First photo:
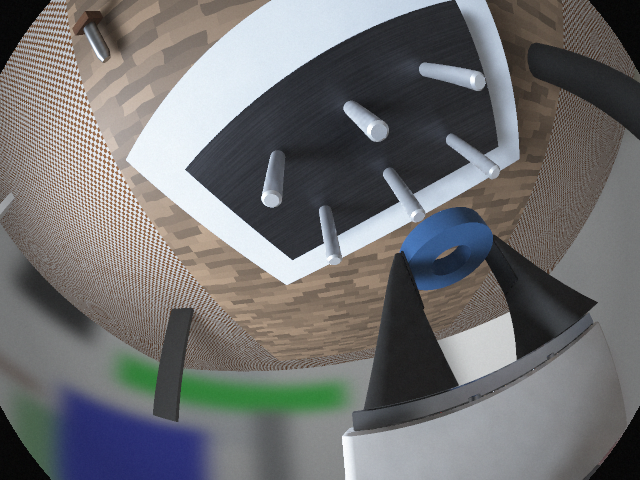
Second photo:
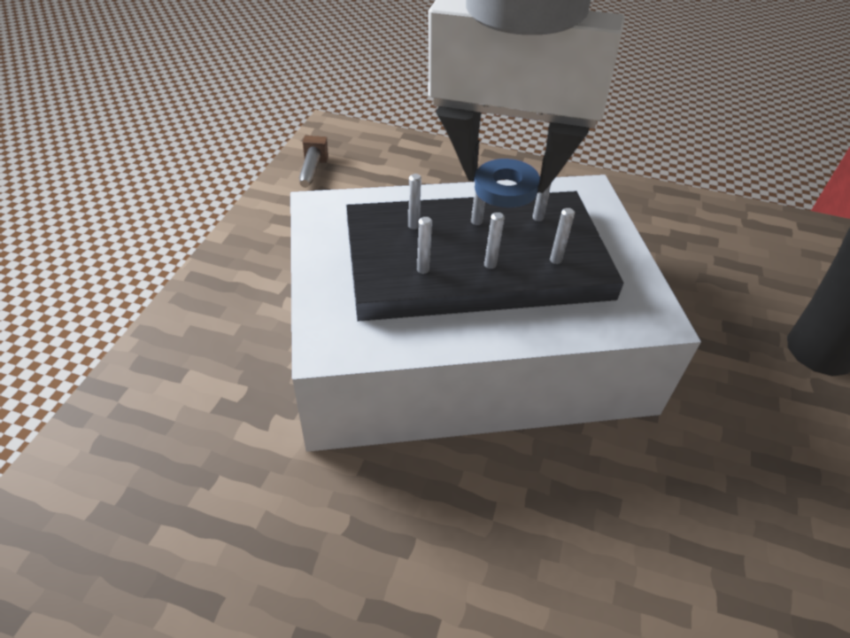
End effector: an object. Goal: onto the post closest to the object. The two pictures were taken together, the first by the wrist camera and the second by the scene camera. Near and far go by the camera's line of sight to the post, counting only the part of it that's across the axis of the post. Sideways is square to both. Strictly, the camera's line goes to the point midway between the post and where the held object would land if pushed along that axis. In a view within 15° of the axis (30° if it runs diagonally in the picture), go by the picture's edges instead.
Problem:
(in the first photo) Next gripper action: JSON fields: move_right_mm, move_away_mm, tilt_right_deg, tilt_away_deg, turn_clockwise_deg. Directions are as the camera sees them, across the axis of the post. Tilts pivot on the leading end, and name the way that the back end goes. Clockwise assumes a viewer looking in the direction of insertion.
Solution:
{"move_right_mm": -2.9, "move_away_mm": 0.1, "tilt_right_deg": 2, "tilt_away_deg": 1, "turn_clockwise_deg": 0}
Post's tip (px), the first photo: (419, 217)
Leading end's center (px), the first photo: (442, 245)
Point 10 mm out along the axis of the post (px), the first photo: (426, 229)
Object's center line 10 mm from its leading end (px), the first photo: (451, 261)
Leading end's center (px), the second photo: (506, 188)
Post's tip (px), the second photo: (498, 215)
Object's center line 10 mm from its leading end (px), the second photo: (507, 176)
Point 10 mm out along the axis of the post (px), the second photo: (500, 204)
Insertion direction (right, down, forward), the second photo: [-0.03, 0.68, 0.74]
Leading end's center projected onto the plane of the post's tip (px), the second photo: (501, 214)
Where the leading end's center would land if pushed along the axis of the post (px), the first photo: (423, 214)
